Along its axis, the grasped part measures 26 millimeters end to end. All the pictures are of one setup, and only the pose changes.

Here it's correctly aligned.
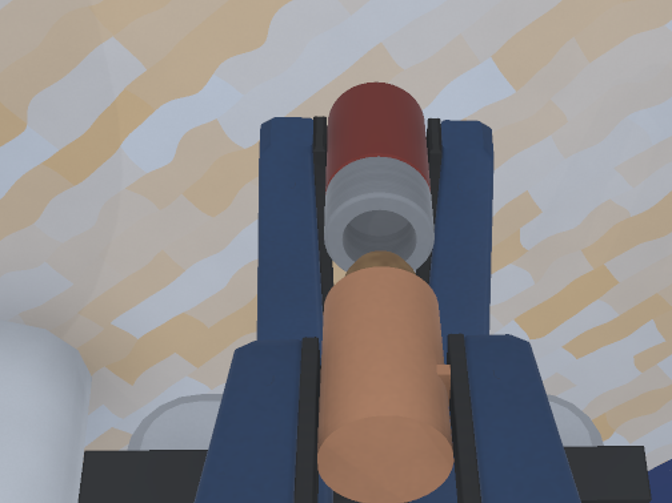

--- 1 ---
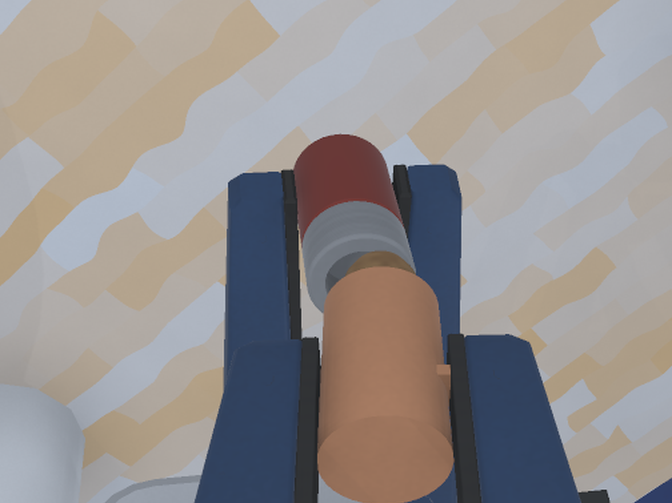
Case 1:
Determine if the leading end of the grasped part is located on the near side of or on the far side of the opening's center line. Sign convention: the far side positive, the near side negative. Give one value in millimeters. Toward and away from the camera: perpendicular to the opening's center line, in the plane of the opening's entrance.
-3.0
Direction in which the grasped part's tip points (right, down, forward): [-0.06, -0.71, 0.70]

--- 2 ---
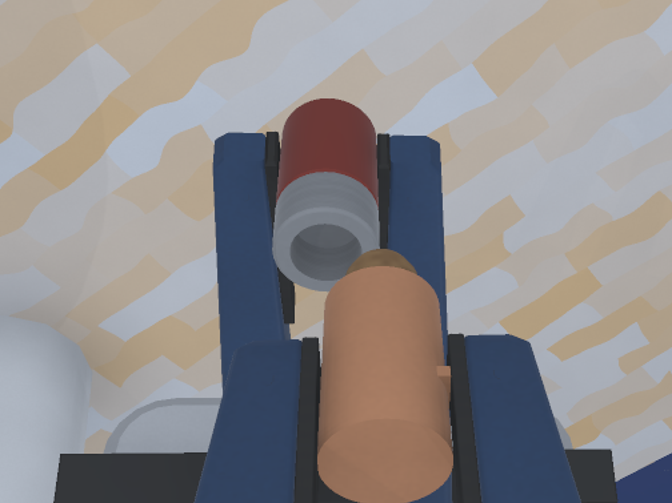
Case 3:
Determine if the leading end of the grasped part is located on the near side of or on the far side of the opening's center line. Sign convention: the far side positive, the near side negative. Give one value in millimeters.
-4.1
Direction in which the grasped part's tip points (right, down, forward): [-0.06, -0.73, 0.68]

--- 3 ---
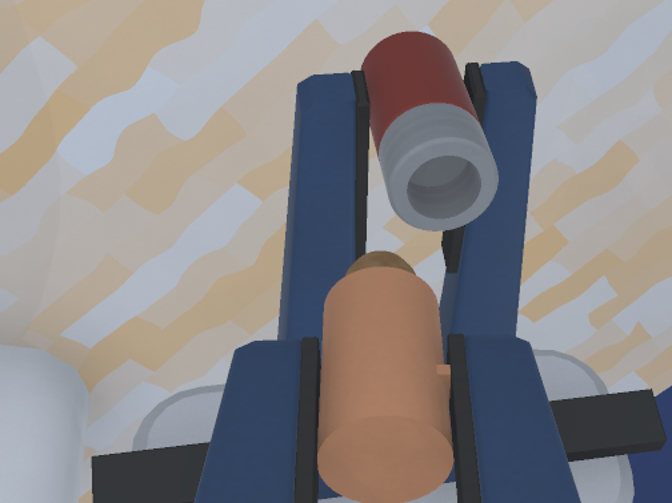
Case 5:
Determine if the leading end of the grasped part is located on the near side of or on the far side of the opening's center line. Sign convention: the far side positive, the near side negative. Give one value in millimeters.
3.7
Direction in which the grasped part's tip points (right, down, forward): [-0.06, -0.71, 0.70]

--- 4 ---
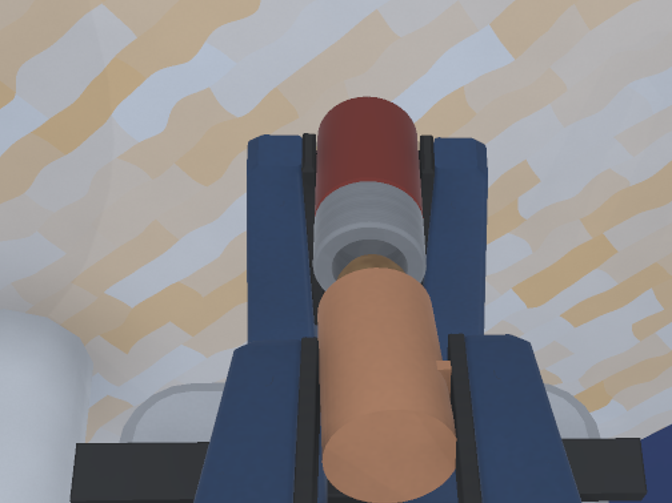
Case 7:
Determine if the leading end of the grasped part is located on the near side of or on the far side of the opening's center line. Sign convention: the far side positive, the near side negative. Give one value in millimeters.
0.1
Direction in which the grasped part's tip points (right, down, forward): [-0.12, -0.69, 0.72]

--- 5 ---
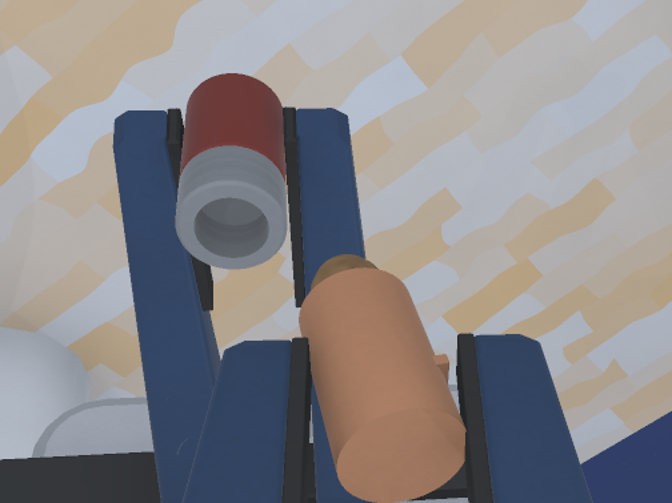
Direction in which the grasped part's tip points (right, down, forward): [-0.27, -0.68, 0.68]

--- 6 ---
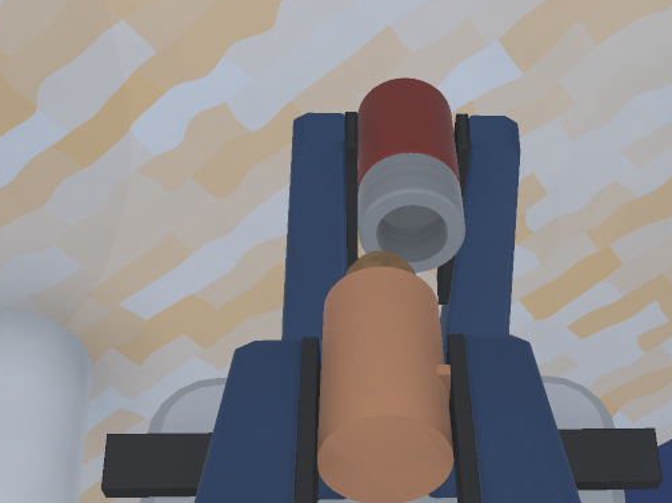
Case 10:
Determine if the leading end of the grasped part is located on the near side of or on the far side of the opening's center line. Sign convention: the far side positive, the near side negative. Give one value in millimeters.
-2.0
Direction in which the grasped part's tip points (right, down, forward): [-0.06, -0.71, 0.70]

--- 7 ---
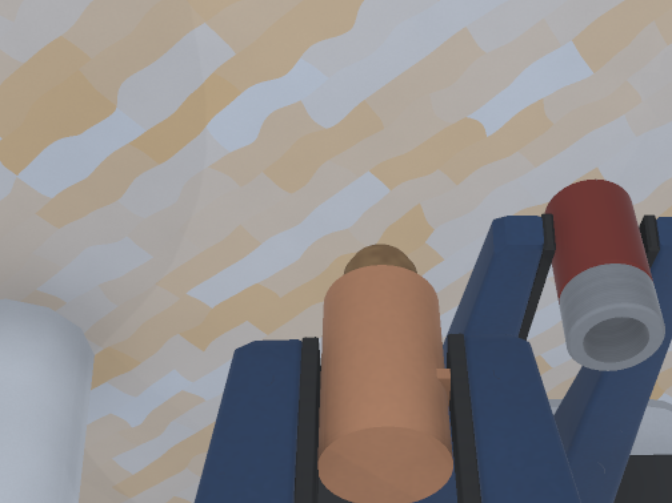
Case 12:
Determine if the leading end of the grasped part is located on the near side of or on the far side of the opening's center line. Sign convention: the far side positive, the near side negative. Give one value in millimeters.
-21.5
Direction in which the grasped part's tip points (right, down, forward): [-0.06, -0.76, 0.64]
